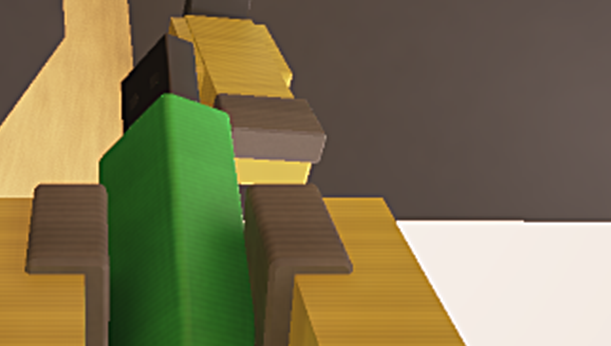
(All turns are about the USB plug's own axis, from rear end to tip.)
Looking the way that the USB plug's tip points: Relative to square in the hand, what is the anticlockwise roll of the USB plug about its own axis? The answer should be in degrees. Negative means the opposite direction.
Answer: -29
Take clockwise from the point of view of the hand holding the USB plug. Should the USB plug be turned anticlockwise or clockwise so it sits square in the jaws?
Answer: Anticlockwise
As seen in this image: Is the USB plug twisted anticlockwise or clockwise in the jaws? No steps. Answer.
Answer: Clockwise
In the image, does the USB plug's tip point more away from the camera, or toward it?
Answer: Away
